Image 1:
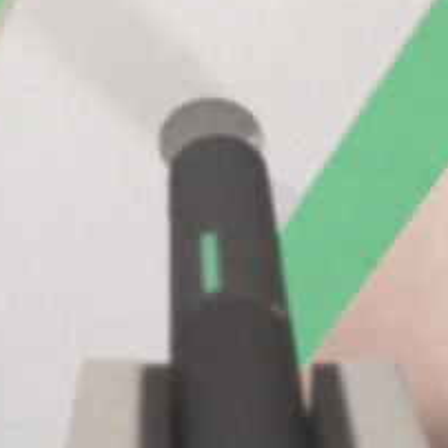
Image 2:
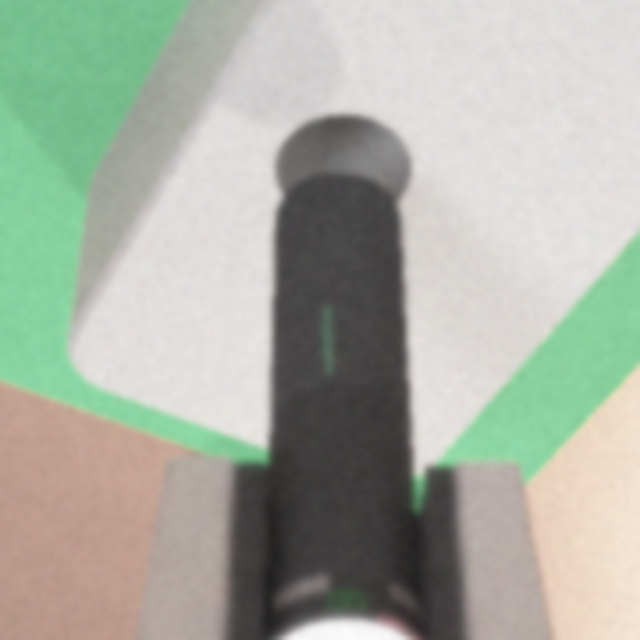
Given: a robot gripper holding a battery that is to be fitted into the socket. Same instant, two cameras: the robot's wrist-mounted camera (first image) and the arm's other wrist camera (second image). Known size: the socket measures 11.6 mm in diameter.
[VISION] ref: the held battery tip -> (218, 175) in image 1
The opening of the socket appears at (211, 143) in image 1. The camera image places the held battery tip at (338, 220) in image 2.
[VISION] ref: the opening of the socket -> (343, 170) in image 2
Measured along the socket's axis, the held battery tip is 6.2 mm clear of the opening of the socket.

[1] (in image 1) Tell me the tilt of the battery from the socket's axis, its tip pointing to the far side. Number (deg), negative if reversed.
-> 0
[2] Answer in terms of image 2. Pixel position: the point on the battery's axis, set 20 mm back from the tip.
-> (340, 397)
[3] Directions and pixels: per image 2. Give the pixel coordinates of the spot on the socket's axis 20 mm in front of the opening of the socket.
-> (346, 336)
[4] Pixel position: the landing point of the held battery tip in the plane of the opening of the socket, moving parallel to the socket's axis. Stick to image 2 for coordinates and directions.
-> (337, 172)
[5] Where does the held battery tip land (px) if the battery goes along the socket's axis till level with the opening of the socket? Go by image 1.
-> (215, 141)
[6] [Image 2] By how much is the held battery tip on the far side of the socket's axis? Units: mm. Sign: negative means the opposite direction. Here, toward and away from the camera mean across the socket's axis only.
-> 0.2
